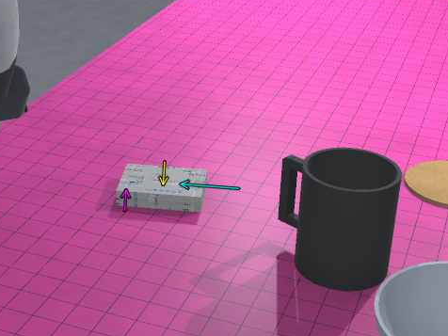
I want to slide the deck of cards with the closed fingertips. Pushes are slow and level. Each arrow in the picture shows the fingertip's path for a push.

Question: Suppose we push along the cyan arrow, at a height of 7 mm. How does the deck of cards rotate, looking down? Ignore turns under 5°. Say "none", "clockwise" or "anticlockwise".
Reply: anticlockwise
